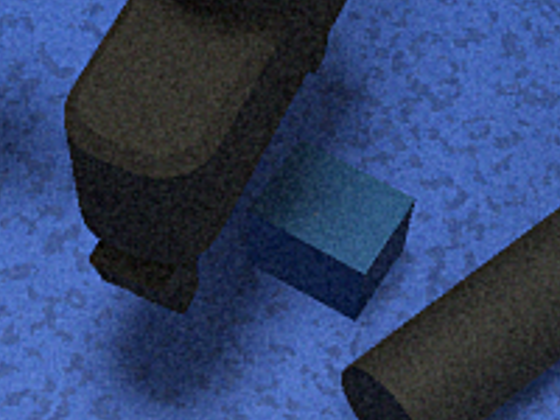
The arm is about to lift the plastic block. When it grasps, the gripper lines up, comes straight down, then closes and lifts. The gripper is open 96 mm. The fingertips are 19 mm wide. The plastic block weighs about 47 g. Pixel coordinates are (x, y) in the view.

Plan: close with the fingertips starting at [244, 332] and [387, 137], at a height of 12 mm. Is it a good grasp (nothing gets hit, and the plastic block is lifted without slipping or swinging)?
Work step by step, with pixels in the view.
Way in: clear.
The fingers overlap it by 21 mm from their tips.
Width at the pads: 34 mm
Once gripped, the pads press on it head-on.
Weight: about 47 g
Center of mass: [328, 231], 4 mm horizontally from the middle of where it's gripped
The pads can hold that.
Answer: Yes.
